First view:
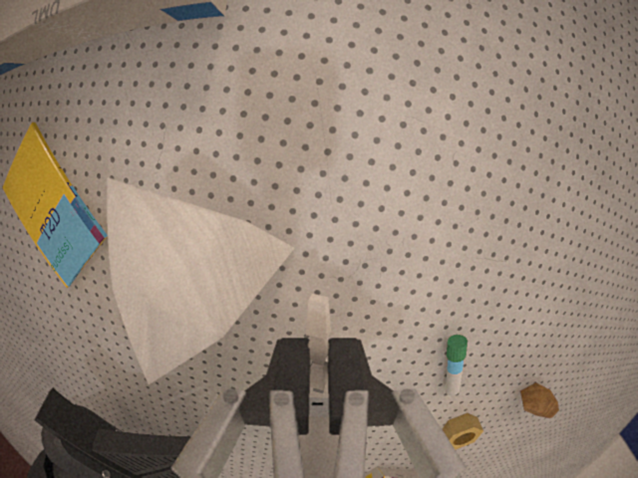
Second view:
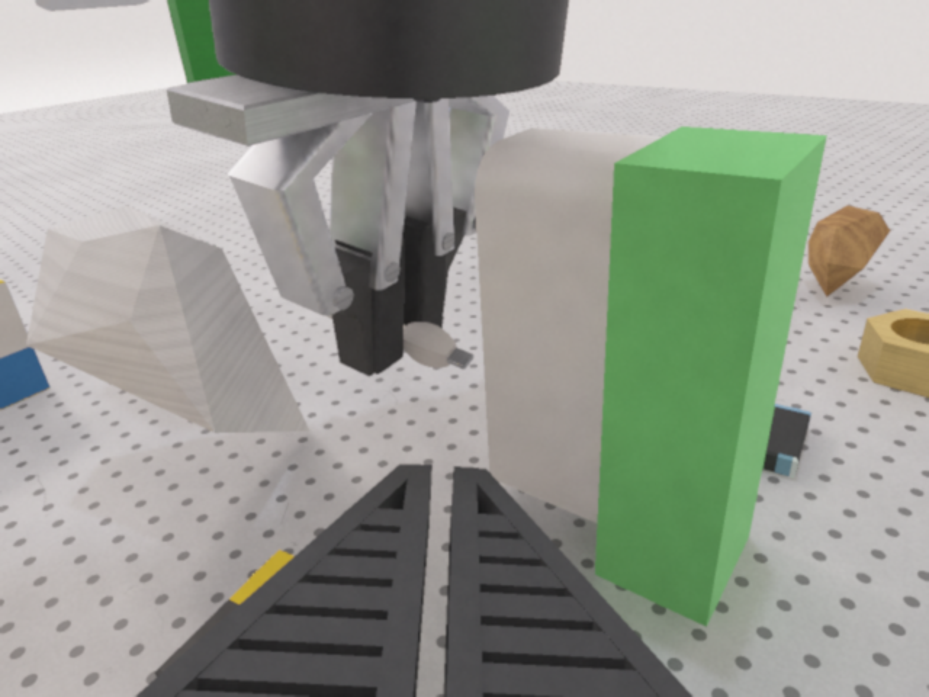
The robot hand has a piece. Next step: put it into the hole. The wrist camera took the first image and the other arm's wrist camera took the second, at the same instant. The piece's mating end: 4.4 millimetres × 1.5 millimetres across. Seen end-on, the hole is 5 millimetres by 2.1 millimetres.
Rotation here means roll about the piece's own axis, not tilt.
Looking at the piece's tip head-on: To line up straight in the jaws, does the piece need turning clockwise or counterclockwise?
clockwise
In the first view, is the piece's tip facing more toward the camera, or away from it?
away
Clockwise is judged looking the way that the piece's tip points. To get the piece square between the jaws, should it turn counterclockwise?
yes
